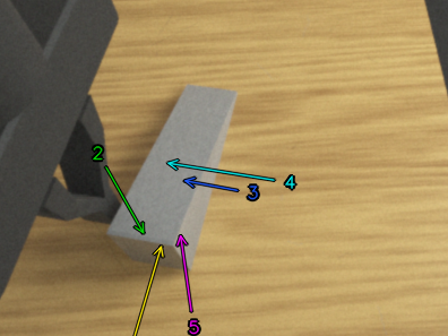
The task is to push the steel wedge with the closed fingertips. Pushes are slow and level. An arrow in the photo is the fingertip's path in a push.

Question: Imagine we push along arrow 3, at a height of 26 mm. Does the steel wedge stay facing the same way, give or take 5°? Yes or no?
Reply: Yes

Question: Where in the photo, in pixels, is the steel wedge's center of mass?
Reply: (176, 186)

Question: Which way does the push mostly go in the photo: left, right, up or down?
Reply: left

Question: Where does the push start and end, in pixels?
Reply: From (237, 190) to (185, 180)
